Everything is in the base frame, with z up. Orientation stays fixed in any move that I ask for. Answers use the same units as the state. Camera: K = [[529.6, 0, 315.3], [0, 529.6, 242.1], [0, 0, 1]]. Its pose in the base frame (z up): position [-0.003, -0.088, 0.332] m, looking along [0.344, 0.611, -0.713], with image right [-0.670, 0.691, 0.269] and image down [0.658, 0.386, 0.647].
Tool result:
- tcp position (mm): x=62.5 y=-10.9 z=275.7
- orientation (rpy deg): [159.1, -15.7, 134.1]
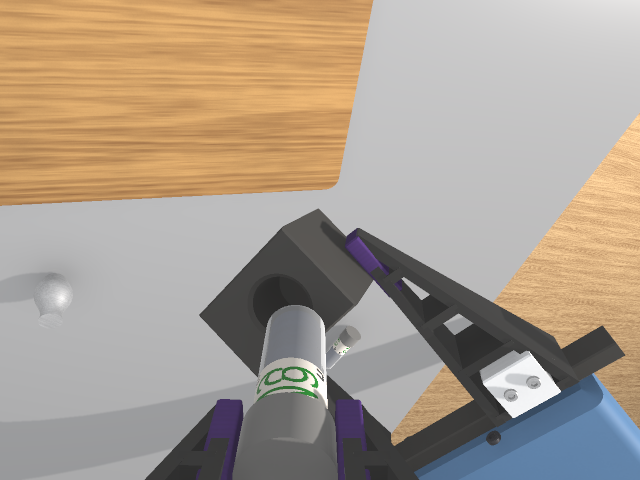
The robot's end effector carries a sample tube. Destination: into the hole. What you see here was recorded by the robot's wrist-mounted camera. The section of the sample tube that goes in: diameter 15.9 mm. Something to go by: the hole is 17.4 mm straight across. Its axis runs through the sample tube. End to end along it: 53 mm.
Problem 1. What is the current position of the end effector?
x=62.5 y=-10.9 z=275.7
